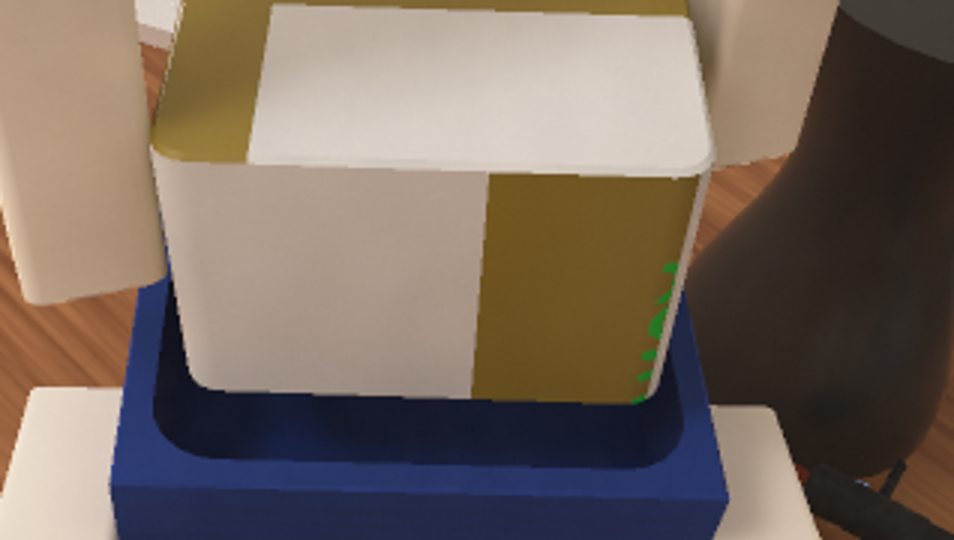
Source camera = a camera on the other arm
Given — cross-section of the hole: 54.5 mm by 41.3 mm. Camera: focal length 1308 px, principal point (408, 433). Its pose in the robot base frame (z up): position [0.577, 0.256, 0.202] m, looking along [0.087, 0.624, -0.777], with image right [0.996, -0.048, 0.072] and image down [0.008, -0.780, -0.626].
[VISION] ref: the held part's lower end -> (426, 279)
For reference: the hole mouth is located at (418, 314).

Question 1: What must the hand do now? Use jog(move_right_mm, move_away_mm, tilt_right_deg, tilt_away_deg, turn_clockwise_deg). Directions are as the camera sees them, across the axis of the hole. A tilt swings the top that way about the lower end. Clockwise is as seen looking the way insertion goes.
jog(-0.4, -2.0, 3, 0, -3)
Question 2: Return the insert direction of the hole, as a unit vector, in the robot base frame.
[0.00, 0.00, -1.00]
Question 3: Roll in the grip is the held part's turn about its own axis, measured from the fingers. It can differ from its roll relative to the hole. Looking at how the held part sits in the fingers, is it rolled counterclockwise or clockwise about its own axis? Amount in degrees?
22 degrees clockwise
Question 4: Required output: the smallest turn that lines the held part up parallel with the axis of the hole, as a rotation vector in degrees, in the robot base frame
[0, 3, 0]
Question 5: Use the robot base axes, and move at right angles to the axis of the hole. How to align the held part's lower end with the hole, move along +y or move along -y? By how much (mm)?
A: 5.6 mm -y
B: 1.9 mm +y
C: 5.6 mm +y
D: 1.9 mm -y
D
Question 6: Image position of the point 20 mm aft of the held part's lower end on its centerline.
(431, 130)
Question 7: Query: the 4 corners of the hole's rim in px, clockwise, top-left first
(182, 179), (639, 197), (694, 471), (145, 457)
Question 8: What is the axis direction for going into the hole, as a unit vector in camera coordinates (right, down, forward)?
[-0.07, 0.63, 0.78]
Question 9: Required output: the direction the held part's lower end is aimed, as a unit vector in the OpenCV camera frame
[-0.02, 0.62, 0.78]
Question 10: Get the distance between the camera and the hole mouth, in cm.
14.3 cm
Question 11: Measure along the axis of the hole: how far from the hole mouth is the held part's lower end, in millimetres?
3.4 mm
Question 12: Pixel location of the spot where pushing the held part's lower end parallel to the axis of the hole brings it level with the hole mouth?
(423, 301)
